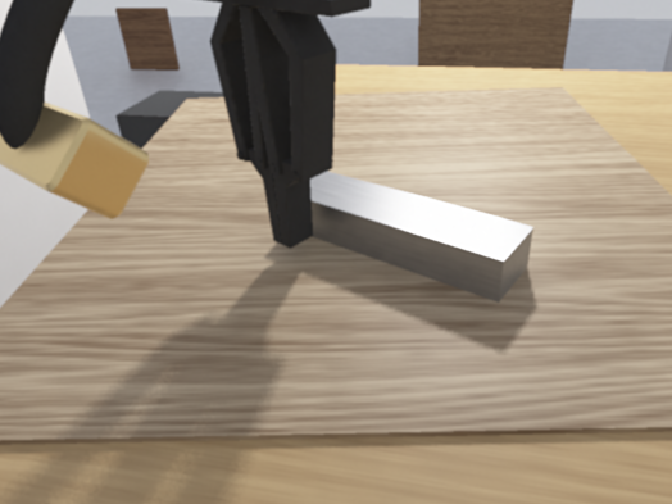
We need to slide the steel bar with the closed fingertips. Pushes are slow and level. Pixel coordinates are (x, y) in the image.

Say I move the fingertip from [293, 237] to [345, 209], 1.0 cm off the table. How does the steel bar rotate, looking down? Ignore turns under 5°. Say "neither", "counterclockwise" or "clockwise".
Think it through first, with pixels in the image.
In the image, it goes mostly right.
The center of mass is at [400, 227].
The push's line passes above the center of mass.
Pushing right, above the center of mass, turns it clockwise.
Answer: clockwise
